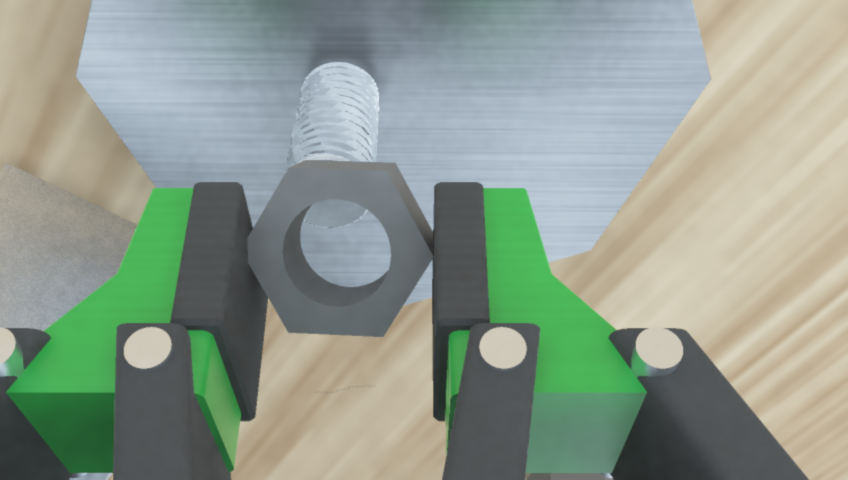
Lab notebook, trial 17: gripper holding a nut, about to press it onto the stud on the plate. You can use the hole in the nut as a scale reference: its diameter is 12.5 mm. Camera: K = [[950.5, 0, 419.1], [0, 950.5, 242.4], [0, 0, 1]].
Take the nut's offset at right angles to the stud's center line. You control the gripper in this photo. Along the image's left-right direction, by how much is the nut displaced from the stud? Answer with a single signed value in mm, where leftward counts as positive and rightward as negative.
-3 mm

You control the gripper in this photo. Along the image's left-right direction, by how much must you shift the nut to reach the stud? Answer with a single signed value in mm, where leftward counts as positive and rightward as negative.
+3 mm

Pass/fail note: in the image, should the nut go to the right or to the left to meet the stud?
To the left

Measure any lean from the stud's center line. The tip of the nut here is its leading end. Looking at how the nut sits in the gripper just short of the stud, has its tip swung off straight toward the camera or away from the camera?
Its tip has swung 29° away from the camera.

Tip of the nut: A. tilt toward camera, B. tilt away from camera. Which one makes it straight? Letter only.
A

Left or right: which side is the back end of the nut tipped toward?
Left

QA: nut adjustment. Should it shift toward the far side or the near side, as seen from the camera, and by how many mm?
Near side, 1 mm
